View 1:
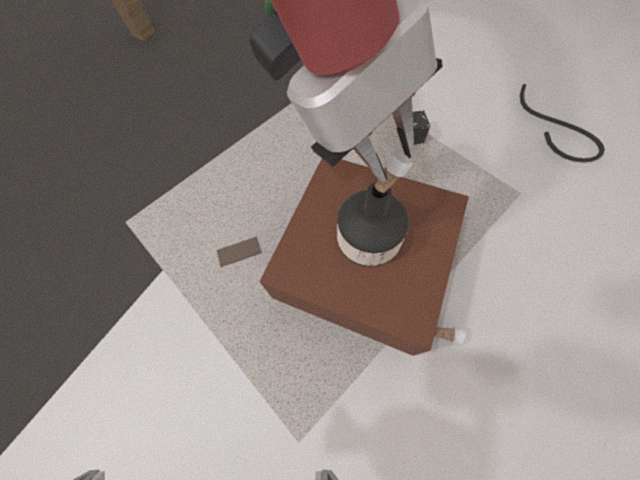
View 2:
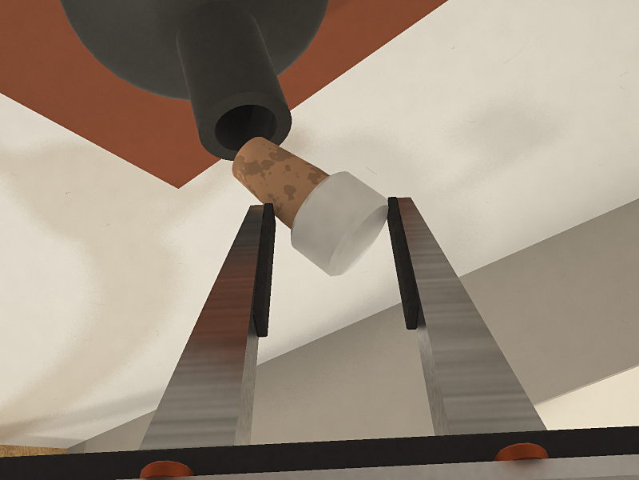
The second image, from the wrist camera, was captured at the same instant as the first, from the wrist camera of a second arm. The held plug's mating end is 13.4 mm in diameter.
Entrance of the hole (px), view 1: (379, 191)
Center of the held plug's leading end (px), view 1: (380, 188)
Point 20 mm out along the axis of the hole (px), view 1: (382, 177)
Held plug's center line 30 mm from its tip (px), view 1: (401, 158)
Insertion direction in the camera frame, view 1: [0.05, 0.42, 0.91]
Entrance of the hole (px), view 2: (246, 128)
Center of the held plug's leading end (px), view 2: (249, 158)
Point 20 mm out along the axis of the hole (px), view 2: (268, 200)
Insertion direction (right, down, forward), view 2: [-0.30, -0.82, 0.49]
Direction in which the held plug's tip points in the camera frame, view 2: [-0.76, -0.57, 0.30]
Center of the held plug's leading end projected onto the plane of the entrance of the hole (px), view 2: (242, 133)
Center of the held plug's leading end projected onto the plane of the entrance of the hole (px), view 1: (379, 193)
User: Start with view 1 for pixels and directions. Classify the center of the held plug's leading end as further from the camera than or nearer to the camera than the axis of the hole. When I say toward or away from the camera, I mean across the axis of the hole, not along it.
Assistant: Nearer
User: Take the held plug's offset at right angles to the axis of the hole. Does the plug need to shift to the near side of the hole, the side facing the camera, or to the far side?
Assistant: far
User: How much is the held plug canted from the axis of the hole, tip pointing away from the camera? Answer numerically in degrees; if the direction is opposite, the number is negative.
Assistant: -26
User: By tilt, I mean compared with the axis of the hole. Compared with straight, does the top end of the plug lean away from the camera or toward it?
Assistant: away
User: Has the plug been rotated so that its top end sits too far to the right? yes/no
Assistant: yes
